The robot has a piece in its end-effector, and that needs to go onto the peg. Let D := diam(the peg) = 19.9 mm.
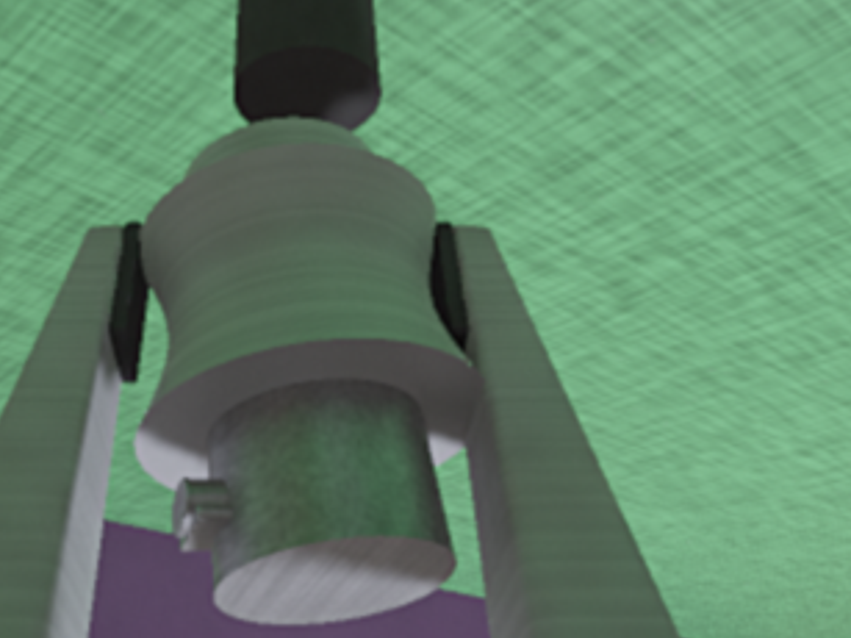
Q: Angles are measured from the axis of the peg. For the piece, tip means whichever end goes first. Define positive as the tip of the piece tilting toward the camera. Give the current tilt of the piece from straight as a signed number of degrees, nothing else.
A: -6
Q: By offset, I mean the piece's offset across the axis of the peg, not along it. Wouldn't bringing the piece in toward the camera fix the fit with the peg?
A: Yes
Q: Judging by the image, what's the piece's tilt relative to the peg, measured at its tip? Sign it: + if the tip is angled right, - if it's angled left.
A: -7°
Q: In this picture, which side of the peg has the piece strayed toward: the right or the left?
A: It has strayed toward the left.
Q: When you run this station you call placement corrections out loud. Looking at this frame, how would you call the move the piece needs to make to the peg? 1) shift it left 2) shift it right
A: 2
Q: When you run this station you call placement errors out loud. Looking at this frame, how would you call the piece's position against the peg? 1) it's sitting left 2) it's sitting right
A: 1
